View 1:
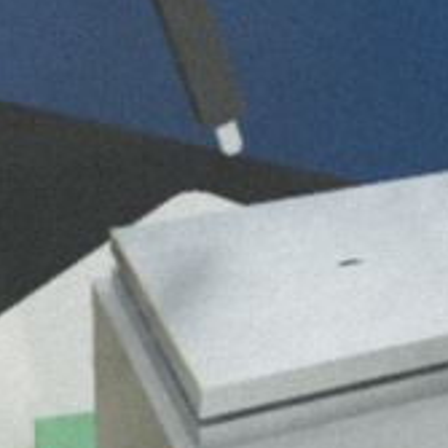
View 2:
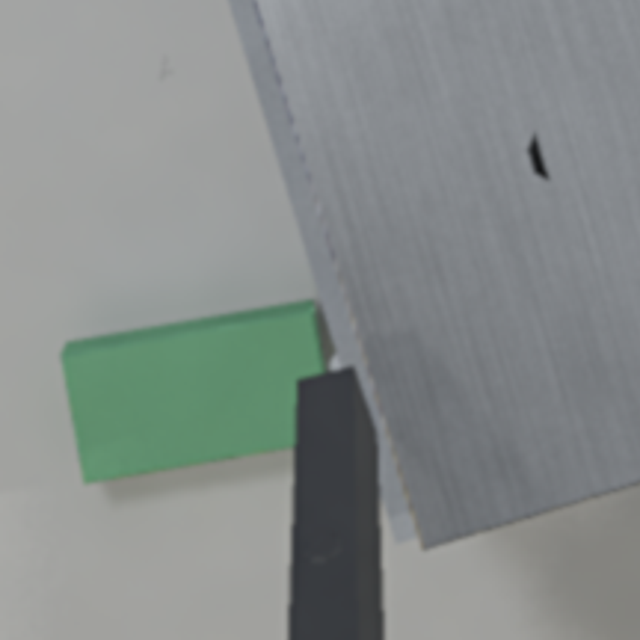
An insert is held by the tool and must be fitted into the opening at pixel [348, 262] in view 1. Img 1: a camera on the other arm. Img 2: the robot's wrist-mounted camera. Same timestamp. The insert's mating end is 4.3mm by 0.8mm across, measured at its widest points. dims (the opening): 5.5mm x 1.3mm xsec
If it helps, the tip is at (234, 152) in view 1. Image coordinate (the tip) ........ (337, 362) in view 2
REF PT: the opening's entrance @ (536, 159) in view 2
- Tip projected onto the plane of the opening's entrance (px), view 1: (231, 201)
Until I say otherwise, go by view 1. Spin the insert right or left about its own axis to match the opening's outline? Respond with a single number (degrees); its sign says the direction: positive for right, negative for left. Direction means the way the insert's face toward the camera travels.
0
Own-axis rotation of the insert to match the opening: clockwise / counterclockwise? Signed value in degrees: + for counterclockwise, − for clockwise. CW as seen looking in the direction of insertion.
0
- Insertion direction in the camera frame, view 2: [-0.03, -0.05, 1.00]
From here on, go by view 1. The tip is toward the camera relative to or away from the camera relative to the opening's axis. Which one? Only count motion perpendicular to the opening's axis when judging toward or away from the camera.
Away
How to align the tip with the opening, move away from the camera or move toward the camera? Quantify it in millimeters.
Toward, 20 mm
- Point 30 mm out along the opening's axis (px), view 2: (578, 200)
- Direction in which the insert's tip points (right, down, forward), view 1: [0.32, 0.85, 0.41]
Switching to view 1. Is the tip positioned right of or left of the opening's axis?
Left
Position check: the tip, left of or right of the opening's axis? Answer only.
Left
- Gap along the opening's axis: 12 mm
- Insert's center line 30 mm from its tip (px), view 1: (190, 28)
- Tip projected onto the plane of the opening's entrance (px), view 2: (334, 336)
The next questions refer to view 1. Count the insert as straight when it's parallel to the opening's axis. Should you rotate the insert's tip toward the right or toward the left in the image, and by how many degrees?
Toward the left, 20°
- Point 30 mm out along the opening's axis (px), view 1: (363, 129)
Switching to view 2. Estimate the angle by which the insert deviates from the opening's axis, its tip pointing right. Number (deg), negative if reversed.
2
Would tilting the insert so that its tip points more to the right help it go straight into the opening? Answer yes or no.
no
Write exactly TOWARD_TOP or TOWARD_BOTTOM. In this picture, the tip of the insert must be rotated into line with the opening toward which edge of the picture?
TOWARD_BOTTOM
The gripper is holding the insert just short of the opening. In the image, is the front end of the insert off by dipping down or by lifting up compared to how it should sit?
up
